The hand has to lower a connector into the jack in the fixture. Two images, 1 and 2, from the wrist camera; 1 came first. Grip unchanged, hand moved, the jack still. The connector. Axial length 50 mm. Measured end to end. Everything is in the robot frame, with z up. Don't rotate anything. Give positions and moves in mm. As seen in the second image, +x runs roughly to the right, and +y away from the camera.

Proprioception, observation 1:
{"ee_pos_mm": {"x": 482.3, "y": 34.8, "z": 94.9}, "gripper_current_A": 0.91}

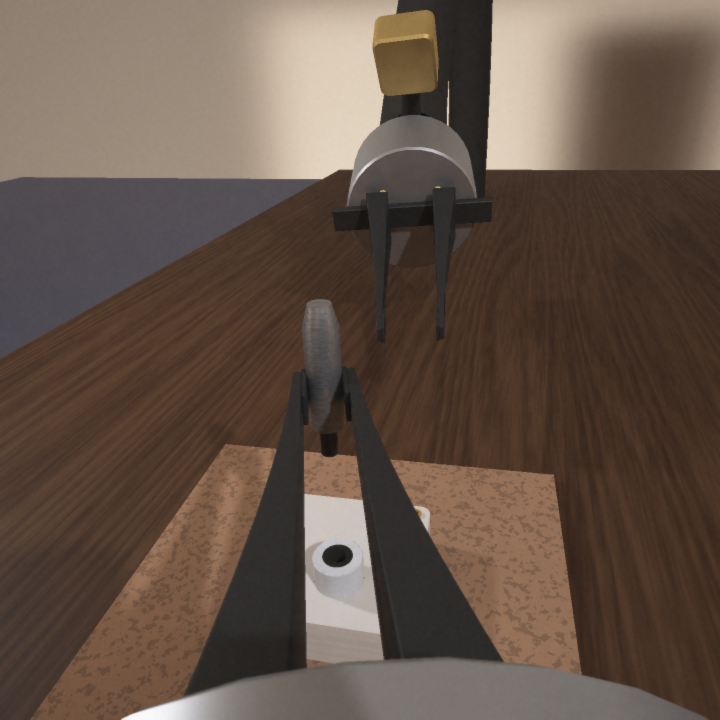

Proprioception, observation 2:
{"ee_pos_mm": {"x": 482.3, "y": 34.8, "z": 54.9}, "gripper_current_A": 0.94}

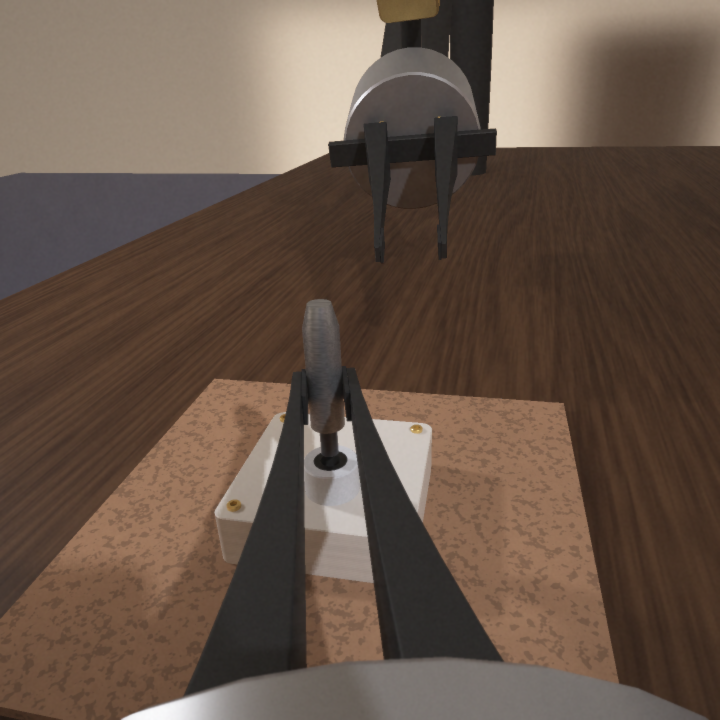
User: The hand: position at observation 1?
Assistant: {"x": 482.3, "y": 34.8, "z": 94.9}

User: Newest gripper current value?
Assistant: 0.94 A

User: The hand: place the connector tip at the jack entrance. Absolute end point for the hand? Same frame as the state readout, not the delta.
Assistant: {"x": 482.3, "y": 34.7, "z": 52.6}
